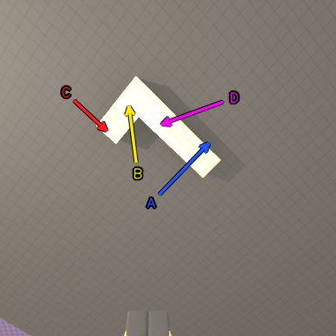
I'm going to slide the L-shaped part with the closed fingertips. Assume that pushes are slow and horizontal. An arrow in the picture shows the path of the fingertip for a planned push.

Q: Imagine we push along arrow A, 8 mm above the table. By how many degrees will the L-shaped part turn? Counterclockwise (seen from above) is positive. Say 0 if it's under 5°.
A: 30
